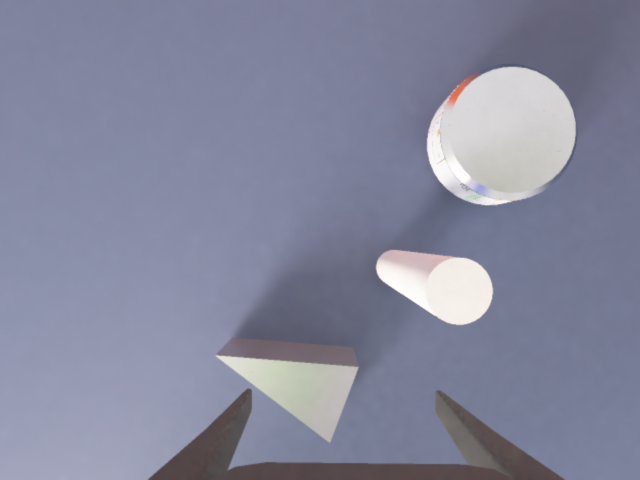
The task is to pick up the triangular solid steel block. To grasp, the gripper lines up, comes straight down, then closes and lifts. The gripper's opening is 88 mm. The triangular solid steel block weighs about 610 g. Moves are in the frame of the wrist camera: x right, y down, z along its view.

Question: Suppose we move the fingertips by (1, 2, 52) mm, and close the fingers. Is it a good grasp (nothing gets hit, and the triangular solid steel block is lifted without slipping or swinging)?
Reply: No.
